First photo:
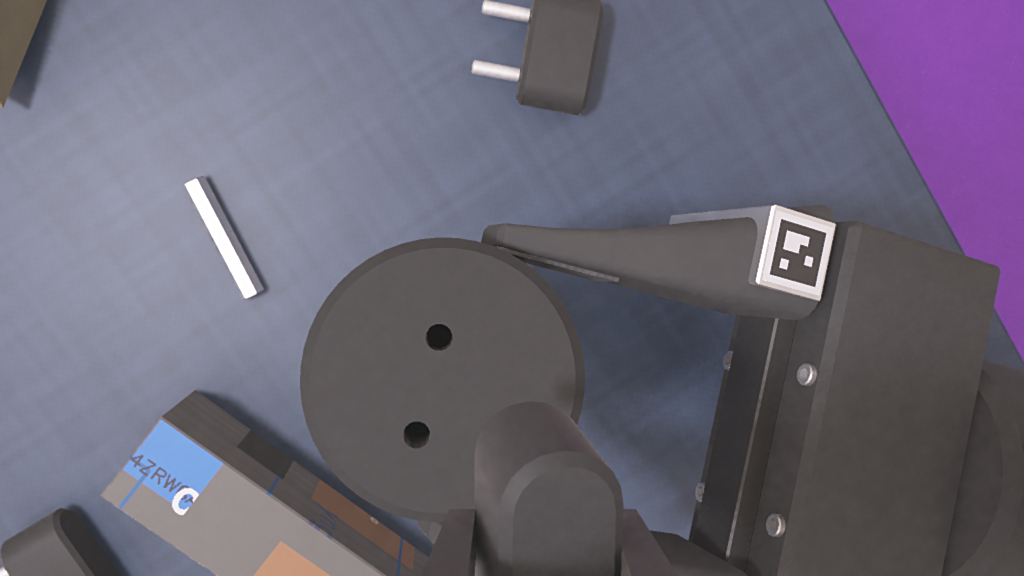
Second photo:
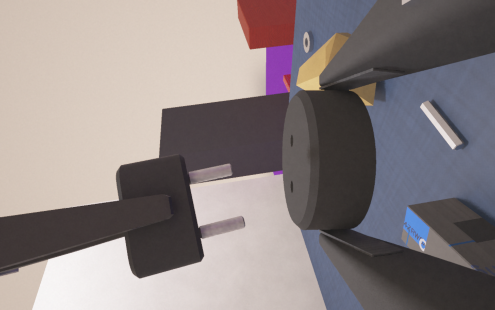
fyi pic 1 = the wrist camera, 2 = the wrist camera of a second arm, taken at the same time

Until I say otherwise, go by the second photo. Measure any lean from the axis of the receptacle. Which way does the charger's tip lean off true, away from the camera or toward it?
Away
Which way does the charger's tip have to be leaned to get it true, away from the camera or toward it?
Toward
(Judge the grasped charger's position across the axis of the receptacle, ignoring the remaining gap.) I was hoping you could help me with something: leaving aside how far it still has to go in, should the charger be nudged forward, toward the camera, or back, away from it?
back
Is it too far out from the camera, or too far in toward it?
Too far in toward the camera, 14.8 mm.
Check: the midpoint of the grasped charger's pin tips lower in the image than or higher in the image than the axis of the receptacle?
Lower
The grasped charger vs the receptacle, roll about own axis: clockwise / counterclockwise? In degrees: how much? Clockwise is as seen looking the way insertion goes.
14° counterclockwise
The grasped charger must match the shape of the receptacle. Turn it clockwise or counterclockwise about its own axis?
Clockwise
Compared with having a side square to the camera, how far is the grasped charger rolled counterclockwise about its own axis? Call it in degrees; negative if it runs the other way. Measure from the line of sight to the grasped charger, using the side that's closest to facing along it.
+4
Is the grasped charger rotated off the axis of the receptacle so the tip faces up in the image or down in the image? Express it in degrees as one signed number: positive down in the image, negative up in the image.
-12
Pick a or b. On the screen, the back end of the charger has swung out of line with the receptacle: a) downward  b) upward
a
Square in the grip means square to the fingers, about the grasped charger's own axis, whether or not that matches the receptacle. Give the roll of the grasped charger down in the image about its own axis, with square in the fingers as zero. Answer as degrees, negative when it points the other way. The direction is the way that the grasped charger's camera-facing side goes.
0
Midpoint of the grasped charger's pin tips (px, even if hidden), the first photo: (506, 477)
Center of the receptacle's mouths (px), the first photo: (427, 385)
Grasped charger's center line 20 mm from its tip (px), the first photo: (532, 532)
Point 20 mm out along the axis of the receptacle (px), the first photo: (426, 395)
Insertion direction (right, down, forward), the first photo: [-0.08, 0.03, 1.00]
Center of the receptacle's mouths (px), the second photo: (291, 163)
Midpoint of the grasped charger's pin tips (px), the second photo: (237, 194)
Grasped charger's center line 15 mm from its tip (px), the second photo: (195, 204)
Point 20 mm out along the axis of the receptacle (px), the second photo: (243, 164)
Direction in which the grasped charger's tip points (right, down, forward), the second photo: [0.96, -0.20, 0.21]
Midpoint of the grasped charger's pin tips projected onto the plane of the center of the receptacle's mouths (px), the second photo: (301, 194)
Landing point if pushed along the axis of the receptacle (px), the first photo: (497, 455)
